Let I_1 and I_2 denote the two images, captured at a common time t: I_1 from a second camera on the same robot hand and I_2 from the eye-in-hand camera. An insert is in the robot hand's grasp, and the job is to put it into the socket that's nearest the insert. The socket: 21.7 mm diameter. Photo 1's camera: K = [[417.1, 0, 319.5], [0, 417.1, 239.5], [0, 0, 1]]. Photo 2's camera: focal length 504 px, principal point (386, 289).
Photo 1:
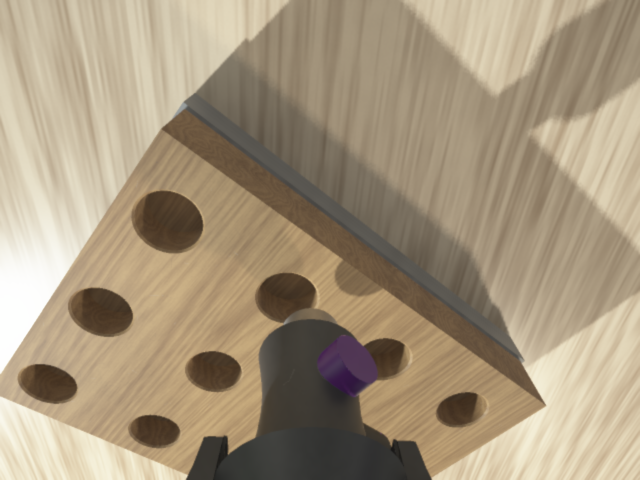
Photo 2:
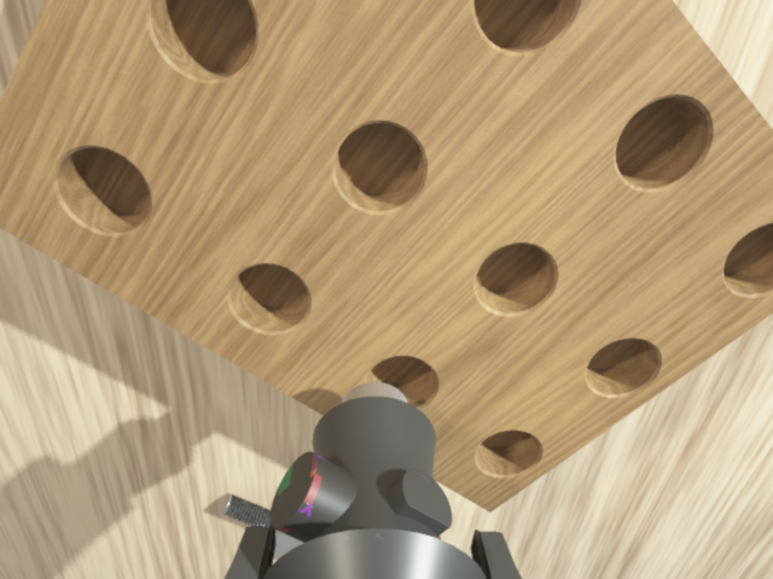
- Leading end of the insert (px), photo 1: (310, 329)
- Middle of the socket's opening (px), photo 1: (287, 298)
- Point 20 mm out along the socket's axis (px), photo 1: (284, 337)
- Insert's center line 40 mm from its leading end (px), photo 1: (310, 436)
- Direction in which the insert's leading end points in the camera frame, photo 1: [-0.02, -0.49, 0.87]
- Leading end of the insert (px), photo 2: (374, 406)
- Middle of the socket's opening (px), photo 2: (401, 385)
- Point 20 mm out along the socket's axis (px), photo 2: (404, 434)
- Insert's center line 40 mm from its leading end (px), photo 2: (374, 537)
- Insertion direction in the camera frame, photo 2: [-0.02, -0.49, 0.87]
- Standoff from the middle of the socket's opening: 12.6 mm
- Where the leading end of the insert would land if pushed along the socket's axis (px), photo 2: (374, 377)
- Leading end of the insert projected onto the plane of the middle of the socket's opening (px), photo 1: (310, 305)

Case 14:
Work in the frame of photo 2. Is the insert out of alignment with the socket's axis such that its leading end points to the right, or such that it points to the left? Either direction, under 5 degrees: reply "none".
none

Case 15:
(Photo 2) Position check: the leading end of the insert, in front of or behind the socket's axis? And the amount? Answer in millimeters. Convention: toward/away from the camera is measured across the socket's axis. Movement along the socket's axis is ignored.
In front, 3.5 mm

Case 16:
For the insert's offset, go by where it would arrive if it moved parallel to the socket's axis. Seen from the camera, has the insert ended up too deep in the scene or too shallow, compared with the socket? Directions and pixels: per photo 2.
Too shallow

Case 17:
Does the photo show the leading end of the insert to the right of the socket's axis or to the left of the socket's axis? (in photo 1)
Right

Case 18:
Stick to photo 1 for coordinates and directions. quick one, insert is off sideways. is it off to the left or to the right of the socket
to the right
